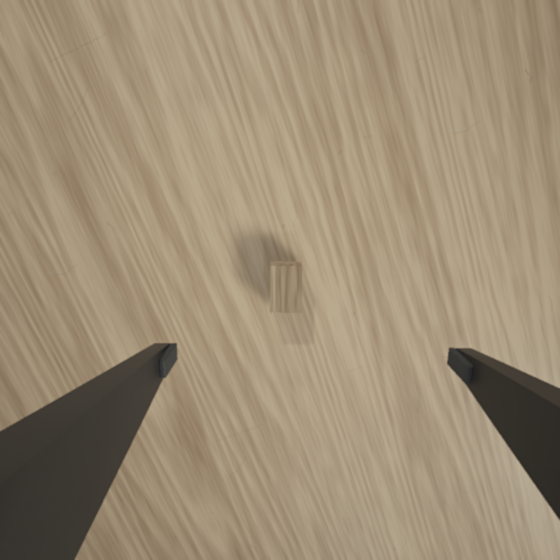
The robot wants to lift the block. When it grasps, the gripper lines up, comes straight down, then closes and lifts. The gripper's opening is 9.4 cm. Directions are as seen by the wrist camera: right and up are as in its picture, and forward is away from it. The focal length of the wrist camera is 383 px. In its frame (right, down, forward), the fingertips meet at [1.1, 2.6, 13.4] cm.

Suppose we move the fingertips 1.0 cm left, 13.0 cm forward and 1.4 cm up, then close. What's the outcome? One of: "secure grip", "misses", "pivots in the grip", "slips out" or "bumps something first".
secure grip
